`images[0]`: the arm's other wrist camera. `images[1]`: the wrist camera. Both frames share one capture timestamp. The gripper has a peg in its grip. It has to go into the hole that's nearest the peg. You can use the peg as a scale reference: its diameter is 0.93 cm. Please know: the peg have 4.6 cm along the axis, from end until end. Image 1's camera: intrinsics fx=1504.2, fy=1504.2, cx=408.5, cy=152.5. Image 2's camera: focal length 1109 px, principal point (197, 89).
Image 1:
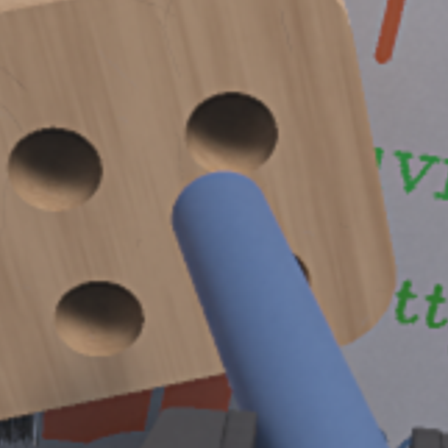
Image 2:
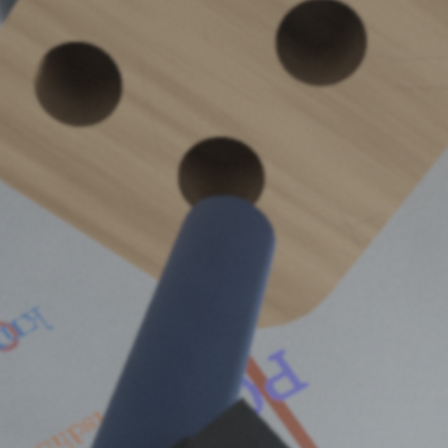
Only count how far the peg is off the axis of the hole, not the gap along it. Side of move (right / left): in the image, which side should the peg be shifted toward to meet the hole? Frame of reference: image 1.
Right
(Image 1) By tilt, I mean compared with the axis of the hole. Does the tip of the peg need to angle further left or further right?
Further right
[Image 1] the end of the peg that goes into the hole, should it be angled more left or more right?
right
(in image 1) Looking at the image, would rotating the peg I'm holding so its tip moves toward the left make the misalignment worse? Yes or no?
Yes
